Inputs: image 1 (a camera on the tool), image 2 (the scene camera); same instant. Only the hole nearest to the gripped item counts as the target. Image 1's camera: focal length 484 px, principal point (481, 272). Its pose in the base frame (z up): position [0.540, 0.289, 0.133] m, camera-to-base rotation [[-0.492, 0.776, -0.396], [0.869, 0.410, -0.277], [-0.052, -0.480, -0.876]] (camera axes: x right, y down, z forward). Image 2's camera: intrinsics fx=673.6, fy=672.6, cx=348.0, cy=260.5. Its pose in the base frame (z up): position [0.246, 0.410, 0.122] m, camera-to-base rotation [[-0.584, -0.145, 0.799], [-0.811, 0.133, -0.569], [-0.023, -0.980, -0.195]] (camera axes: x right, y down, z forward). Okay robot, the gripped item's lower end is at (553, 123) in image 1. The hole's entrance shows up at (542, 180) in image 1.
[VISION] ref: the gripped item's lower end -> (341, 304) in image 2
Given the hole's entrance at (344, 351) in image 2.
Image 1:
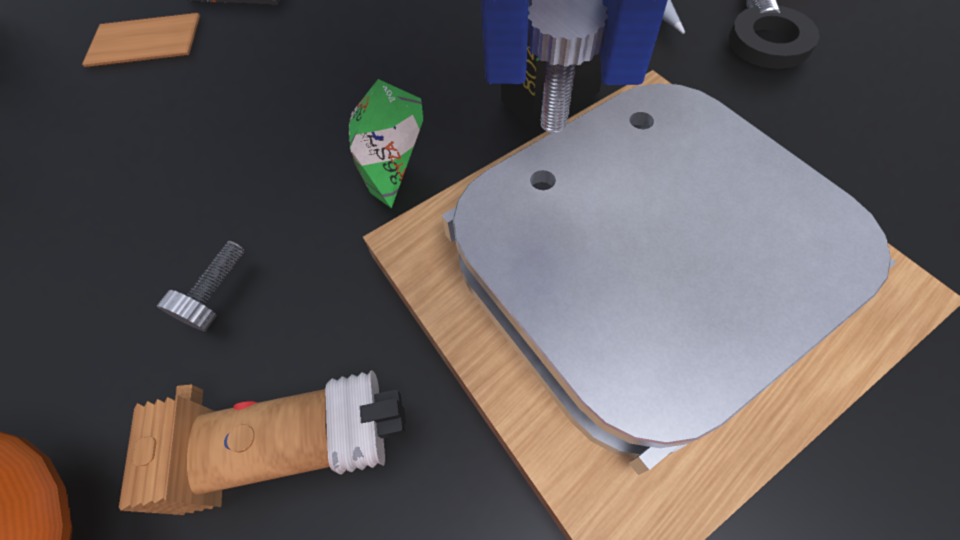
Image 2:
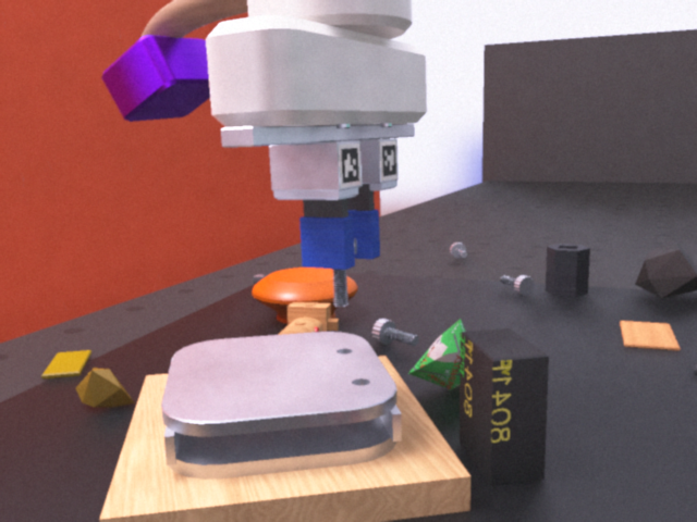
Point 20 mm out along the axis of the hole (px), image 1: (548, 123)
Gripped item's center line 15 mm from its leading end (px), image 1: (560, 67)
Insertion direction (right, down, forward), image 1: [0.05, 0.48, 0.88]
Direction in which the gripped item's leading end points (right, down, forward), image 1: [0.04, 0.47, 0.88]
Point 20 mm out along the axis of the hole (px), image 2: (343, 304)
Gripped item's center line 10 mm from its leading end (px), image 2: (340, 280)
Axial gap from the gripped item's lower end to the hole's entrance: 20 mm
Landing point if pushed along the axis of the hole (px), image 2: (342, 352)
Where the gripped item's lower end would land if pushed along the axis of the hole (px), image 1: (547, 181)

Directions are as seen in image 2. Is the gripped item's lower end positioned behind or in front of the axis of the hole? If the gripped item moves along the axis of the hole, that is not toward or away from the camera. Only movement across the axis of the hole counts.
In front

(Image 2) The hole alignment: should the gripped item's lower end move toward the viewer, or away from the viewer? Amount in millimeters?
1 mm away

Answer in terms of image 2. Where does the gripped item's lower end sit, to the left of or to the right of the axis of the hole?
Left

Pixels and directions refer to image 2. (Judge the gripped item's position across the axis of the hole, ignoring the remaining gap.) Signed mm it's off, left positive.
1 mm

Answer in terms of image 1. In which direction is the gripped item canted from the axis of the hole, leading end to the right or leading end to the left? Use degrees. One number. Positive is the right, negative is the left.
-1
